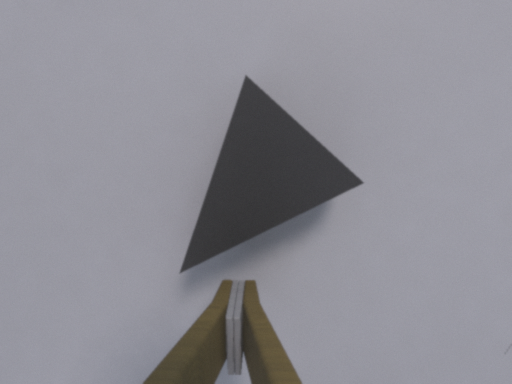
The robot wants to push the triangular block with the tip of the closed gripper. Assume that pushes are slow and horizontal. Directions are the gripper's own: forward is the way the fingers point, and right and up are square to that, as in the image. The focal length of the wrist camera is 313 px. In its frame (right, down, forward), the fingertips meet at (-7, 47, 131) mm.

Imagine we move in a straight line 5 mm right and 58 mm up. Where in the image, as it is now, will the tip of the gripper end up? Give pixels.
(249, 165)

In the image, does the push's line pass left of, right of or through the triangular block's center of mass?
Left of it

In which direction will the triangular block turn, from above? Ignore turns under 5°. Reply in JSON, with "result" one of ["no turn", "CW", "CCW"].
{"result": "CW"}
